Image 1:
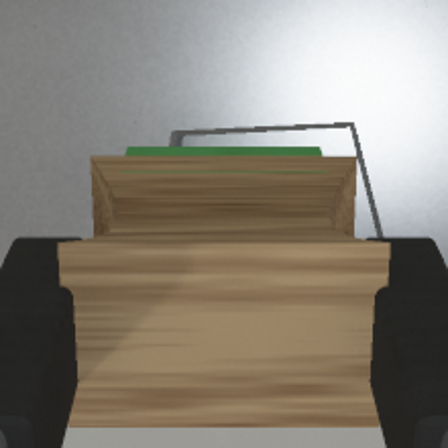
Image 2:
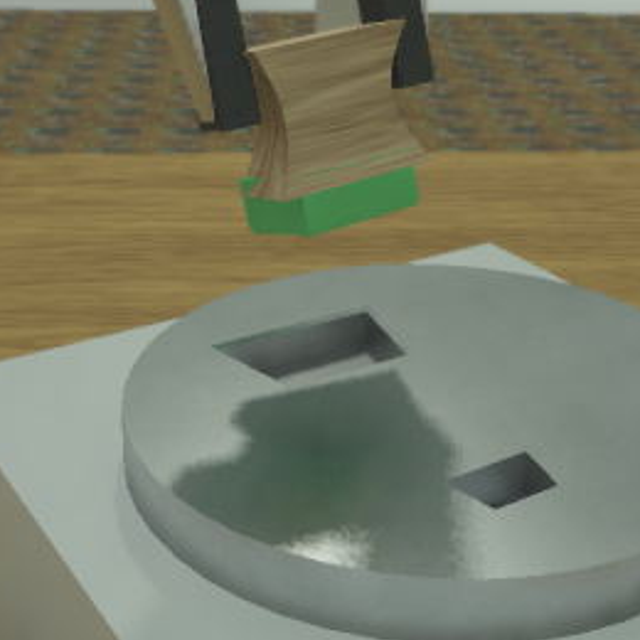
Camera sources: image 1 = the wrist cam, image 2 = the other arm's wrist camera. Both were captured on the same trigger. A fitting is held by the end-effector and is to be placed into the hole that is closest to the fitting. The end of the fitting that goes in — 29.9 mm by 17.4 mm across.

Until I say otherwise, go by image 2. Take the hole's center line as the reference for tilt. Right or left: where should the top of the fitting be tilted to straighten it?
right
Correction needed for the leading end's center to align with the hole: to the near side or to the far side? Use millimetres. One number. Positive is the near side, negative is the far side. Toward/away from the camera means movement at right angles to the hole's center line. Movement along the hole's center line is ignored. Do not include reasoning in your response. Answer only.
0.6
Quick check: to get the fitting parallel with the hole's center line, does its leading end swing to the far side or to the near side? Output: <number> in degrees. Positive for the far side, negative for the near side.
10
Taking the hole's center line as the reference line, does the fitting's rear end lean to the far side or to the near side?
far side
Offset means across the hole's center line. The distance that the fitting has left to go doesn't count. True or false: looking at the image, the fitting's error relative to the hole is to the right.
True
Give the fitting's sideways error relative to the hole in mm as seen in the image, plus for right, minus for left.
+3.6 mm
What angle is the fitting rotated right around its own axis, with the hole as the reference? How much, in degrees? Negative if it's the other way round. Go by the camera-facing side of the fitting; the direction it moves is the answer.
-4
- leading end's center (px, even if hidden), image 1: (224, 212)
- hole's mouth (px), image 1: (265, 202)
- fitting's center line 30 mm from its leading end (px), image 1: (224, 324)
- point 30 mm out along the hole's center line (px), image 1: (249, 227)
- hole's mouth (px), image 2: (322, 346)
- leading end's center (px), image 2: (343, 216)
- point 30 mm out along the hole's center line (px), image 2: (324, 194)
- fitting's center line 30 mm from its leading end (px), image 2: (311, 53)
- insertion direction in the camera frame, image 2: [-0.03, 0.95, 0.30]
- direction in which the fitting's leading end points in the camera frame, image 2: [0.19, 0.97, 0.13]
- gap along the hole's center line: 25.7 mm
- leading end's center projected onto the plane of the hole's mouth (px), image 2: (341, 345)
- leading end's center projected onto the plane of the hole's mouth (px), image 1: (242, 193)
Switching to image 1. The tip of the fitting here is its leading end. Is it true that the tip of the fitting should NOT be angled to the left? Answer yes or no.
yes
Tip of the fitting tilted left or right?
Left
